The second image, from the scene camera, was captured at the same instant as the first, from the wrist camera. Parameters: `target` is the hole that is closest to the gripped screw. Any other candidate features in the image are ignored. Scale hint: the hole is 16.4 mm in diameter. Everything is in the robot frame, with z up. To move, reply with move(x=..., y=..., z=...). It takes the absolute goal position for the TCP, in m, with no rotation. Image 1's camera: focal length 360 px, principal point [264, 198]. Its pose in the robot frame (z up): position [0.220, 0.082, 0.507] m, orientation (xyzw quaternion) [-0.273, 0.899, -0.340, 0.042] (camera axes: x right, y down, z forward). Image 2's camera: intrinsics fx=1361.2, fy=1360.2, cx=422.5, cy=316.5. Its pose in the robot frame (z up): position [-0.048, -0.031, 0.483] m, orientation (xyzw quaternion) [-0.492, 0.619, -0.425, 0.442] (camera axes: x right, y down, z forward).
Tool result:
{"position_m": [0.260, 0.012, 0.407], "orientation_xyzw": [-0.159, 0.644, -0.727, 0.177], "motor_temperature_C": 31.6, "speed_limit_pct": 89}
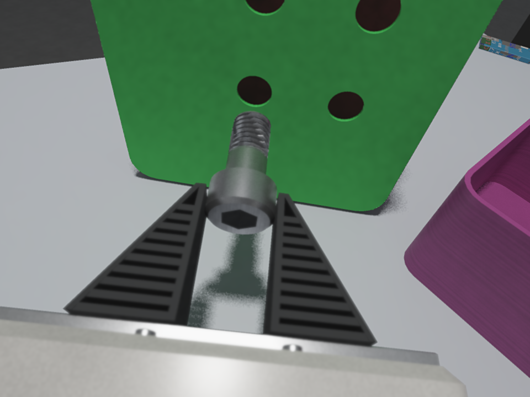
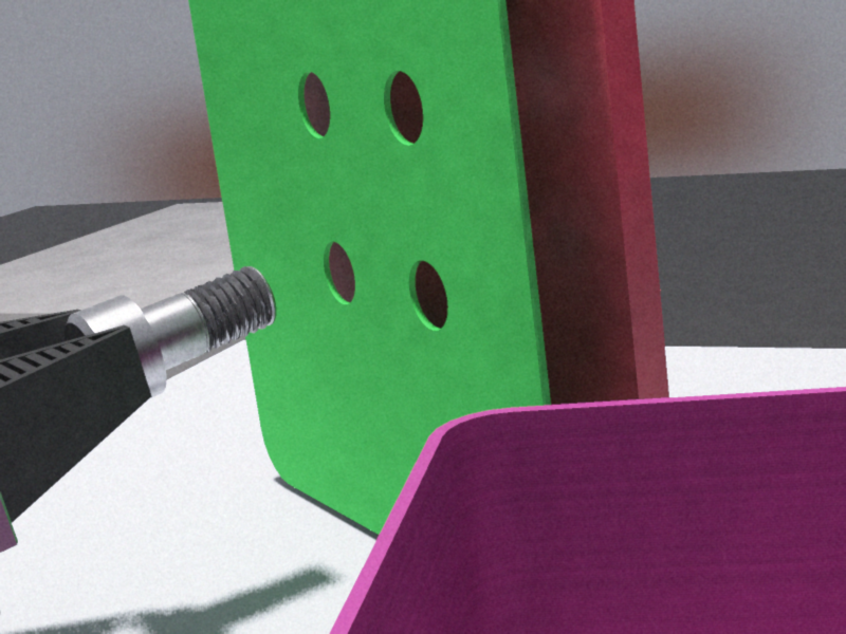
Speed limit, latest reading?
89%

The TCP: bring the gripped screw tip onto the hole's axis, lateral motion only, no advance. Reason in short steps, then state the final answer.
Now at [0.260, 0.012, 0.407]
Move by [0.002, 0.001, 0.000]
x: 0.260 + 0.002 = 0.262
y: 0.012 + 0.001 = 0.013
z: 0.407 + 0.000 = 0.407
So: move(x=0.262, y=0.013, z=0.407)

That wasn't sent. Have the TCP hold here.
move(x=0.260, y=0.012, z=0.407)
